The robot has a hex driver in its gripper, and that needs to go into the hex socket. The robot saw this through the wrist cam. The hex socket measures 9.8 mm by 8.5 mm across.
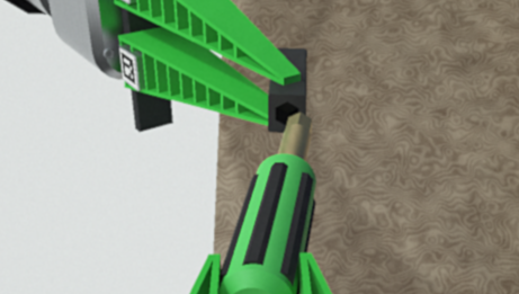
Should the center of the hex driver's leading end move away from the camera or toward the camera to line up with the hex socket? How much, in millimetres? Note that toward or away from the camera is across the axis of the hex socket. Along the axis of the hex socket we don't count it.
away, 1.8 mm
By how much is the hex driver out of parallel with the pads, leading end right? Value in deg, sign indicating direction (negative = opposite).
+9.1
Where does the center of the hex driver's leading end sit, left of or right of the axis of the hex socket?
right
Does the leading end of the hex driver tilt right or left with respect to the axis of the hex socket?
right
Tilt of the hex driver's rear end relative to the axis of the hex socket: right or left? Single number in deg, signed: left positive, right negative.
+5.6
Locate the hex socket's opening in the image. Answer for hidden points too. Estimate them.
(287, 114)
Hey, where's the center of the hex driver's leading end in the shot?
(300, 123)
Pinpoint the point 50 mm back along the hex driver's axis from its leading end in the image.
(281, 198)
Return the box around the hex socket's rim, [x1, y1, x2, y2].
[275, 102, 298, 125]
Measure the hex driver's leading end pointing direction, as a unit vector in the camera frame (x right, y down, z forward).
[0.09, -0.56, 0.82]
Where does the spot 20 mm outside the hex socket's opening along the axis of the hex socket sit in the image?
(285, 140)
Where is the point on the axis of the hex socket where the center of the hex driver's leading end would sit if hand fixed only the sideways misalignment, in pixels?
(286, 127)
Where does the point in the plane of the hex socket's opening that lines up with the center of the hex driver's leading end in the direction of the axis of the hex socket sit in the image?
(300, 110)
